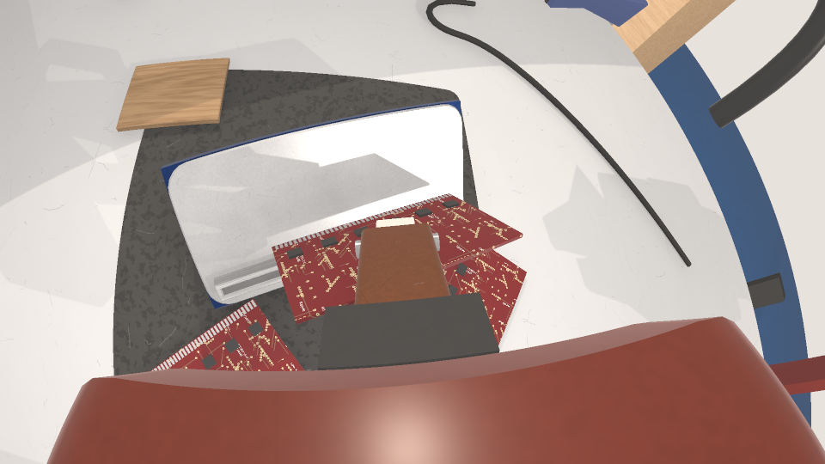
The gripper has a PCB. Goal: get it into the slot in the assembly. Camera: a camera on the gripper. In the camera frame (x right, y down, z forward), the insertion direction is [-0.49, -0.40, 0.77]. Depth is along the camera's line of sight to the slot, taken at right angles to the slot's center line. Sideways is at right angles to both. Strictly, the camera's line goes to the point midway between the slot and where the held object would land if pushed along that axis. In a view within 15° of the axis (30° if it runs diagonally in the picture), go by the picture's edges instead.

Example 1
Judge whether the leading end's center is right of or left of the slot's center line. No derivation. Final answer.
right
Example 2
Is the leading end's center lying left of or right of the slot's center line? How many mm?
29 mm right
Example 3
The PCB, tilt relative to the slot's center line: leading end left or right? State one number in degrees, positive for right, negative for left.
1
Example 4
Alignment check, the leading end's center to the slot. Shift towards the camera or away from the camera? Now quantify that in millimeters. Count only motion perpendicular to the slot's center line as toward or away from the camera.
2 mm away
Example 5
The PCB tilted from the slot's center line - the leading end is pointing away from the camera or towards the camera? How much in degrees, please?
2 degrees away
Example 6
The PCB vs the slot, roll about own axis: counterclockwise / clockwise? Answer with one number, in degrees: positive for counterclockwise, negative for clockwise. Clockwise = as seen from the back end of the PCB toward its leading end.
0
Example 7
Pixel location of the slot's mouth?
(316, 261)
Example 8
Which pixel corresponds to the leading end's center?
(366, 218)
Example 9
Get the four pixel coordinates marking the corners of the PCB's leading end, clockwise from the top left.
(276, 245), (445, 193), (445, 197), (277, 248)
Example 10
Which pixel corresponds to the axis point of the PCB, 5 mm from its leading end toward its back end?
(370, 223)
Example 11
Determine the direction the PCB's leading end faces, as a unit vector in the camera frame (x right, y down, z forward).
[-0.47, -0.38, 0.80]
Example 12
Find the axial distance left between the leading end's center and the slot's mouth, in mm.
1
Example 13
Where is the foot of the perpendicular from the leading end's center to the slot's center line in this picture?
(317, 262)
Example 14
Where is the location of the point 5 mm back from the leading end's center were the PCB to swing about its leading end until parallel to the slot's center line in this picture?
(371, 223)
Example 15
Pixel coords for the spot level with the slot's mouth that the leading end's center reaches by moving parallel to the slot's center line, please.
(365, 217)
